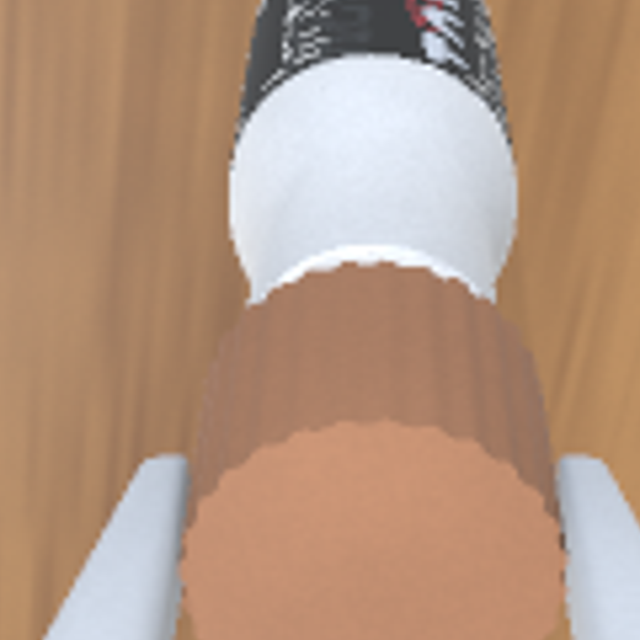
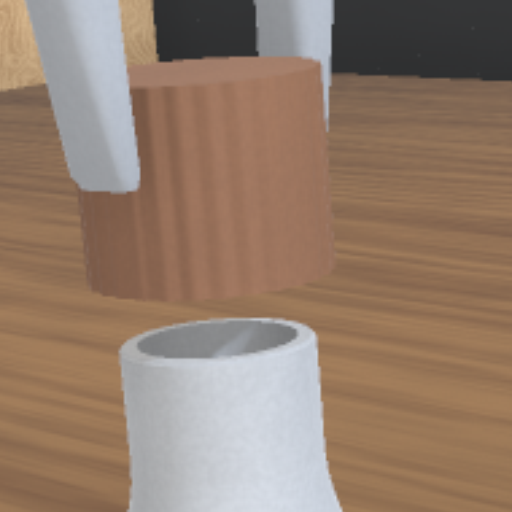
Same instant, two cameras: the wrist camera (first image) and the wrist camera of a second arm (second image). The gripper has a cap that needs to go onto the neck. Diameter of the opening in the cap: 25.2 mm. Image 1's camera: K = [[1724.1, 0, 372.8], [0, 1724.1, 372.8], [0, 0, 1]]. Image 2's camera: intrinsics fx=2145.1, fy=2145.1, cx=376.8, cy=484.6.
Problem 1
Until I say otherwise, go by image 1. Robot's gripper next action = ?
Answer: It's lined up and straight, so push it straight on.
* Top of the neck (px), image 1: [372, 361]
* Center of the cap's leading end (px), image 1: [373, 408]
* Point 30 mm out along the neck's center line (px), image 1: [372, 570]
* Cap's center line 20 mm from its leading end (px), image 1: [373, 551]
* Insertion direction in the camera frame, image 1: [0.00, -0.53, 0.85]
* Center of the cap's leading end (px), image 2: [212, 274]
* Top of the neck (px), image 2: [217, 339]
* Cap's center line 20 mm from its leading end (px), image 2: [196, 103]
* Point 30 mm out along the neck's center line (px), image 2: [194, 85]
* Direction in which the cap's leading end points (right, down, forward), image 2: [0.07, 0.95, 0.29]
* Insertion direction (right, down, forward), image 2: [0.07, 0.95, 0.29]
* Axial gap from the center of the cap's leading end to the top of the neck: 7.9 mm
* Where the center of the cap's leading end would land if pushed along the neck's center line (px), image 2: [217, 339]
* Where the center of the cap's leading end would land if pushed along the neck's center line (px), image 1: [373, 360]
